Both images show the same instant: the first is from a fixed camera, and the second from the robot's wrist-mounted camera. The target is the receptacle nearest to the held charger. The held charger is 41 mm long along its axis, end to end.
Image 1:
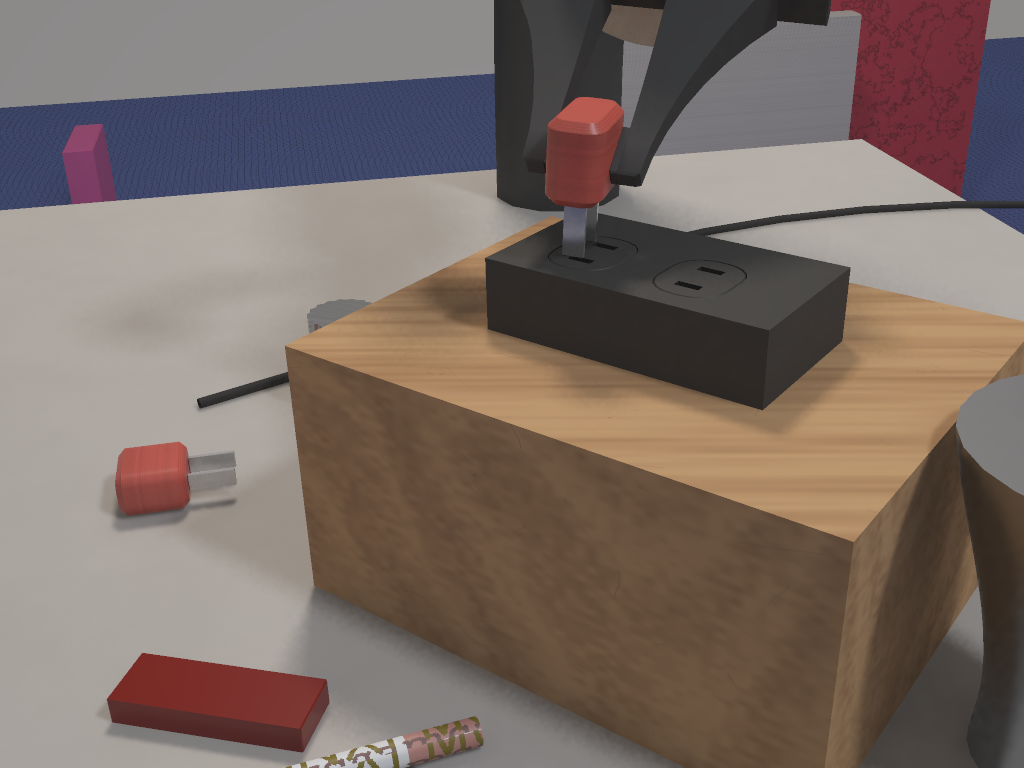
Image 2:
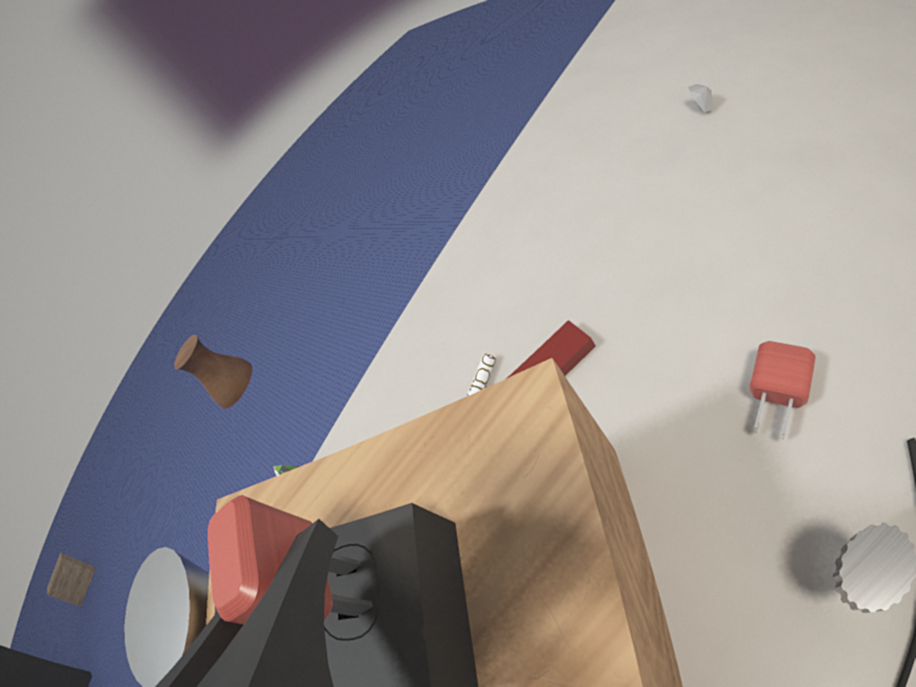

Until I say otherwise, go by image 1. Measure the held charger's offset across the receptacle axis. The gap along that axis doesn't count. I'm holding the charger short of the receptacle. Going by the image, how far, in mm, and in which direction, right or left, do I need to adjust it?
4.0 mm, right
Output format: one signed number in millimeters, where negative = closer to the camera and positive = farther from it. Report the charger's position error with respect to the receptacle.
2.4
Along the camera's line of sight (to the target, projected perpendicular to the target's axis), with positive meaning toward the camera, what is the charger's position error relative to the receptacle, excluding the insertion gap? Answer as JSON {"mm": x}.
{"mm": -2.4}
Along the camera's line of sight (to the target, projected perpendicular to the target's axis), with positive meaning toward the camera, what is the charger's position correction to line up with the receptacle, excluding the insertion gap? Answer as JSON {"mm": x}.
{"mm": 2.4}
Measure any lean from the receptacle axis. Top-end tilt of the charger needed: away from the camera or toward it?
The top end needs tilting 2° away from the camera.
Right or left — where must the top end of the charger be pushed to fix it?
It must be pushed to the left.
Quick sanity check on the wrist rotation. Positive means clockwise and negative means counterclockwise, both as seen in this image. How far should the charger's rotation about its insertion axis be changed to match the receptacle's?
18°
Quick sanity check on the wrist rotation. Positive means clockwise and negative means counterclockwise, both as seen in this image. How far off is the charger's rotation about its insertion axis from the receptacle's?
-18°
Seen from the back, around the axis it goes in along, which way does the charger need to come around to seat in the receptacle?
Clockwise
